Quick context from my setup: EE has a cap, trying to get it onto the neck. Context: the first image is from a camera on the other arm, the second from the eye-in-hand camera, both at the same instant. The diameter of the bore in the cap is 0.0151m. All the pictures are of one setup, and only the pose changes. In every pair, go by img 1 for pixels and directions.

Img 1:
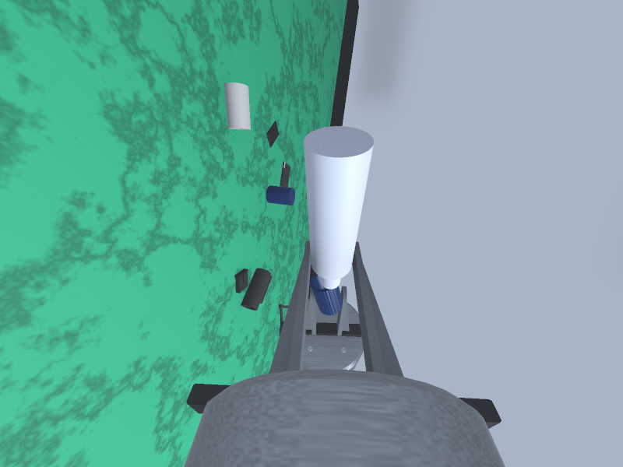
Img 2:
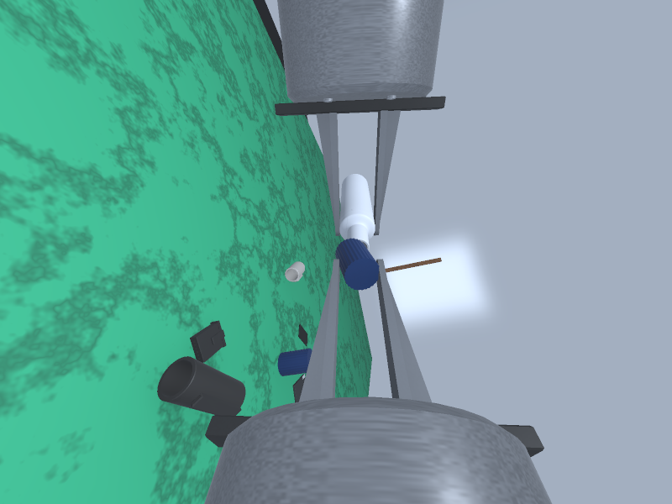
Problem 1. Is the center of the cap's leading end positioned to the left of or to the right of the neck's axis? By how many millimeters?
5.2 mm left
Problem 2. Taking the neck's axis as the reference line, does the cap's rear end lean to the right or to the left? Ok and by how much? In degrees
13° right

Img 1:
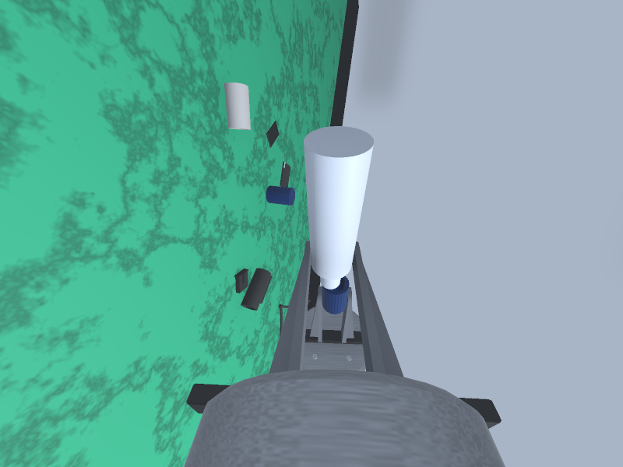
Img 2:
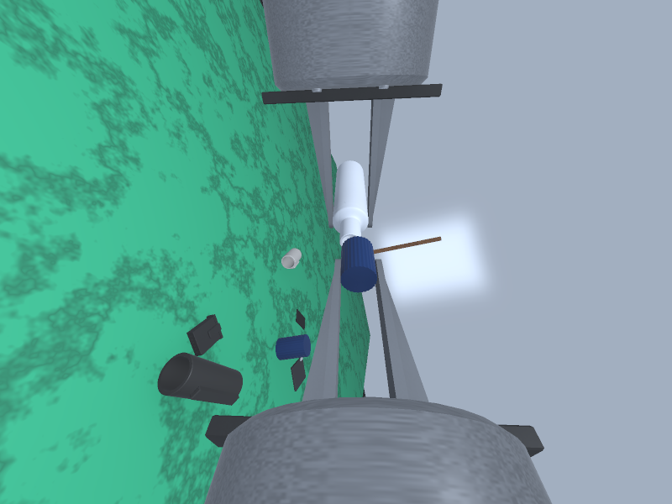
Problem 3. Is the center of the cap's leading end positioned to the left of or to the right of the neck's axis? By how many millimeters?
4.1 mm right
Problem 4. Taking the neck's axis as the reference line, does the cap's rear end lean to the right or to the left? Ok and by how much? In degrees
1° right

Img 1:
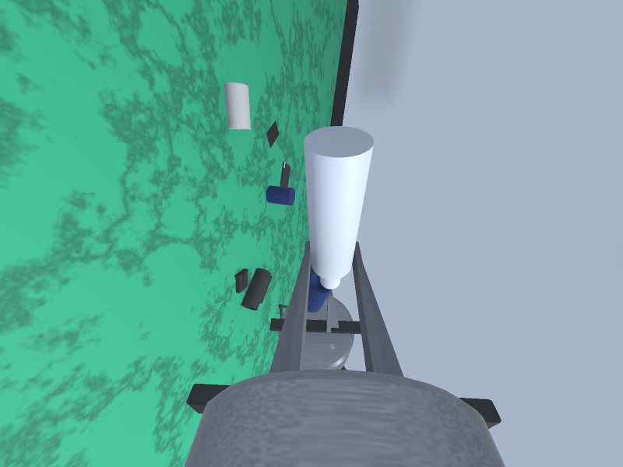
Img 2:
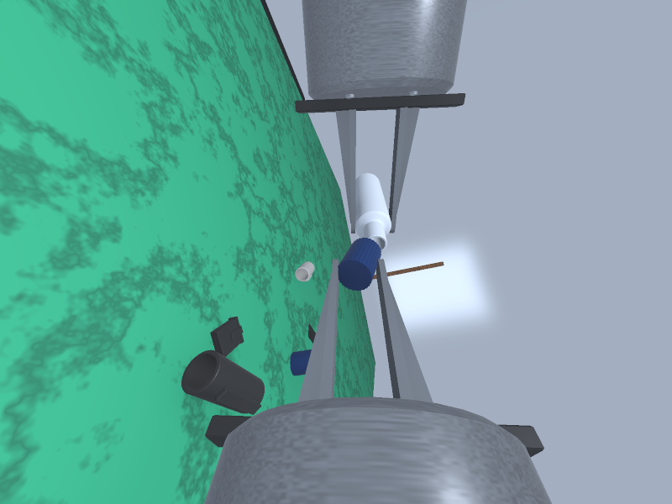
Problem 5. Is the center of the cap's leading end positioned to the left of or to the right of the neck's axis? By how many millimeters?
7.2 mm left
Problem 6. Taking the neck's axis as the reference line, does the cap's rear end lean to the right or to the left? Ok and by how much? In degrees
17° left

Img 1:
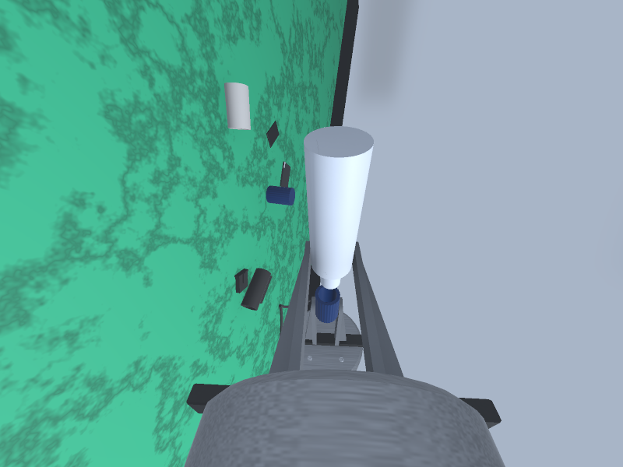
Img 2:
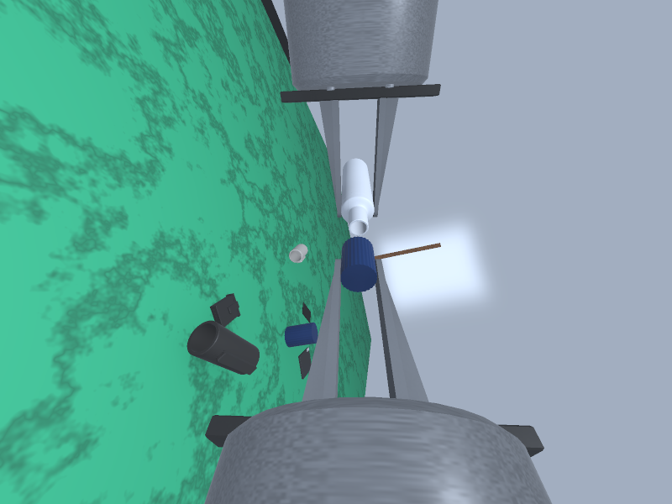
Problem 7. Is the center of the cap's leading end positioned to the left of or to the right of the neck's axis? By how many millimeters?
1.5 mm left
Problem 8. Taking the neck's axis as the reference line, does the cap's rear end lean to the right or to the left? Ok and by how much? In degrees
0°
